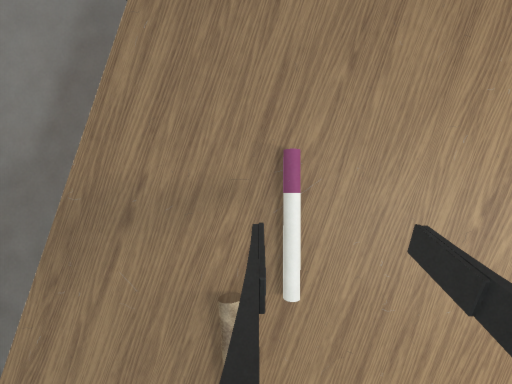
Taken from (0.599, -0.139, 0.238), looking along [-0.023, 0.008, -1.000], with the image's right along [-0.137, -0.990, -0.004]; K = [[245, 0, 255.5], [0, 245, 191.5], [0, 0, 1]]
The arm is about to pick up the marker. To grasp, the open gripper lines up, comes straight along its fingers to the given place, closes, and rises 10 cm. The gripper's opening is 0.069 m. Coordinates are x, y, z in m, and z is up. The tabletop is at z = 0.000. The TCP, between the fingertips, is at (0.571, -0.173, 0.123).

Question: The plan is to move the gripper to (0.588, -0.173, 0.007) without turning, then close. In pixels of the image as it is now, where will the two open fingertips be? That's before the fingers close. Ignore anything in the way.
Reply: (258, 192) and (331, 193)

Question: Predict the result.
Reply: It's held firmly, and lifts cleanly.

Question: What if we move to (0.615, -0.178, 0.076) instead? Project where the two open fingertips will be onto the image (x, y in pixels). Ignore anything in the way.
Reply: (259, 154) and (364, 155)

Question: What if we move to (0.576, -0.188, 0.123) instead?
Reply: (293, 220) and (440, 221)

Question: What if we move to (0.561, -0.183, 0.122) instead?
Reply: (288, 253) and (433, 255)

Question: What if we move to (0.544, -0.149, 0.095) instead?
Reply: (228, 275) and (345, 277)
